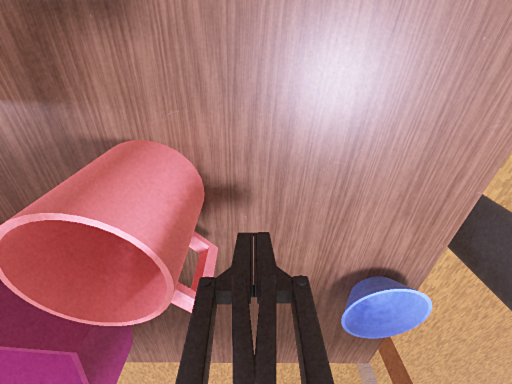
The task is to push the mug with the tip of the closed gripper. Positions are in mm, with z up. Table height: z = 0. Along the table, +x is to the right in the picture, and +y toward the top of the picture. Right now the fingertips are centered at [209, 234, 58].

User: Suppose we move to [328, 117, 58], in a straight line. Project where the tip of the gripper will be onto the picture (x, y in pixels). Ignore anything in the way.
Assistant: [390, 335]

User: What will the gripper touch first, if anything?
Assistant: Nothing

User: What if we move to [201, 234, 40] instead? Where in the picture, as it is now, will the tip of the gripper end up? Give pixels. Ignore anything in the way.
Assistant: [241, 219]

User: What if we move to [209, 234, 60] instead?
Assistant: [253, 241]

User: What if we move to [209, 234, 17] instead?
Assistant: [253, 200]

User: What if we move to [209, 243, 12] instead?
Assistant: [253, 186]
